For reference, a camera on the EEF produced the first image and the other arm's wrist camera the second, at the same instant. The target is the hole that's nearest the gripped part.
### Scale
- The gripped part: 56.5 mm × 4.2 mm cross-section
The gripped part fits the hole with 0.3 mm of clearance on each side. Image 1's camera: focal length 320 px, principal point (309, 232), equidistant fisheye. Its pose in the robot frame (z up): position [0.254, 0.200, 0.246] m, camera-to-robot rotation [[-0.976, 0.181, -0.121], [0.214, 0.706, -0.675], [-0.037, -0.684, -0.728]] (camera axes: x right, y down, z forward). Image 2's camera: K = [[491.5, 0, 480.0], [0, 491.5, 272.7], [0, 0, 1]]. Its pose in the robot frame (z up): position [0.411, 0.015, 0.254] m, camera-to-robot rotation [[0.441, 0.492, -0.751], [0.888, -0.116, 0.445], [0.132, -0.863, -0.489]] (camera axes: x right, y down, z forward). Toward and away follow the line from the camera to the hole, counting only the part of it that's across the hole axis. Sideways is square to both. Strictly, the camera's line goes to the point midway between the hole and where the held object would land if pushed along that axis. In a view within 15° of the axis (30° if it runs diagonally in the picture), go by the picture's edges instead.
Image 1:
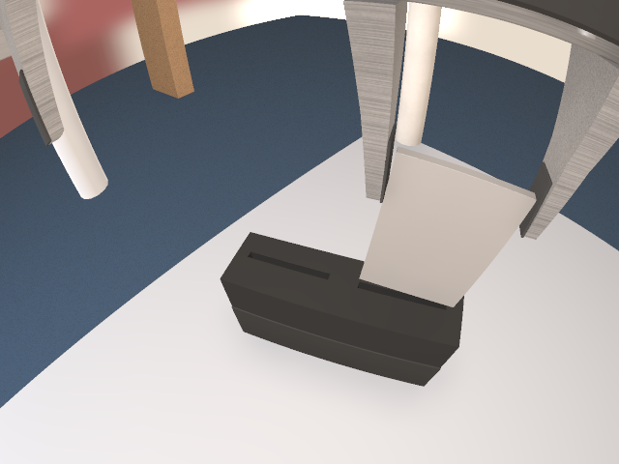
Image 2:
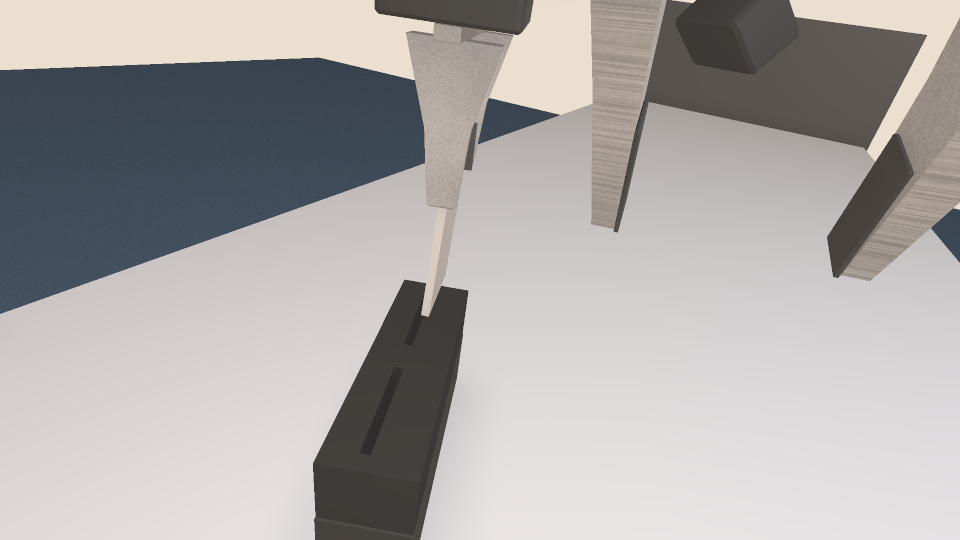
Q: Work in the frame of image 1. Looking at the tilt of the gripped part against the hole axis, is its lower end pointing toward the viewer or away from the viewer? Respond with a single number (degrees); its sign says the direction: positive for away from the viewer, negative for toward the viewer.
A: 2
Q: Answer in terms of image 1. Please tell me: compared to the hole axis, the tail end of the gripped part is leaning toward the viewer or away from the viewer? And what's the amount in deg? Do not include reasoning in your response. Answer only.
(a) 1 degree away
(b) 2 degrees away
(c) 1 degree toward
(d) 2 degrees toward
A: d
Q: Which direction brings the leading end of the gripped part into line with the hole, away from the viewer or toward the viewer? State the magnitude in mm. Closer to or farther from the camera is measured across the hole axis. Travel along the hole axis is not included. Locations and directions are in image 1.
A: Away, 7.7 mm
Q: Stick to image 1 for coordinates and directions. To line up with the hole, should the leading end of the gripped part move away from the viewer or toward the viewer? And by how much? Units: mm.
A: Away, 7.7 mm
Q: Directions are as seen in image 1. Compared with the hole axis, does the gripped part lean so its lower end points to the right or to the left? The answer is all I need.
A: Left
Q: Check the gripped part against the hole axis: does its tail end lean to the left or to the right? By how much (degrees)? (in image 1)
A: Right, 6 degrees
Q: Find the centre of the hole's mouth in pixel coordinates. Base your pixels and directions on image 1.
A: (403, 295)
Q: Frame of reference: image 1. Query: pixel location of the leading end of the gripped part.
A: (407, 290)
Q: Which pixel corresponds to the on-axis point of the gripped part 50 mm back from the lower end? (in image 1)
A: (439, 234)
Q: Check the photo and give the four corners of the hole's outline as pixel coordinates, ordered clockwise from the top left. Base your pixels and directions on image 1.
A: (359, 281), (446, 303), (446, 309), (357, 287)
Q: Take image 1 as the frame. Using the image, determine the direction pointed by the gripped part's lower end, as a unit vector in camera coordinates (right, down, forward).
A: [-0.04, 0.63, 0.78]
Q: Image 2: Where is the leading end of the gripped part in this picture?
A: (434, 293)
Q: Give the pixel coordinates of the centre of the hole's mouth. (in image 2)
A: (419, 316)
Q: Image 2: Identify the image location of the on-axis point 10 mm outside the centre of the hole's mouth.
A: (420, 302)
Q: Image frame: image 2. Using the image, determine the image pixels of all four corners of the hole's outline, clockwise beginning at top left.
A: (424, 291), (432, 293), (412, 345), (403, 343)
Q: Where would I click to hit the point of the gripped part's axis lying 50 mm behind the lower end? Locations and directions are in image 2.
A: (447, 214)
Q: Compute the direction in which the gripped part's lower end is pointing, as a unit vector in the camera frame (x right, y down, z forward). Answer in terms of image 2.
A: [-0.19, 0.89, 0.41]
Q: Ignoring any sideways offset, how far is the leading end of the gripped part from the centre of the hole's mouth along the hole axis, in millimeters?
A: 17.8 mm
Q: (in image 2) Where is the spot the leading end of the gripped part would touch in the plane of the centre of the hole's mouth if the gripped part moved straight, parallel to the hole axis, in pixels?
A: (431, 318)
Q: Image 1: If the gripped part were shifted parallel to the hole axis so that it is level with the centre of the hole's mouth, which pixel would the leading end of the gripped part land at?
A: (401, 306)
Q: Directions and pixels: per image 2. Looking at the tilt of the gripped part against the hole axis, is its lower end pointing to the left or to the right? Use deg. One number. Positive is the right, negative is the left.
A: -3
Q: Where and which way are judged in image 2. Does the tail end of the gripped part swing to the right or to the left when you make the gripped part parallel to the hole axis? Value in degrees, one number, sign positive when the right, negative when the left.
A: -3
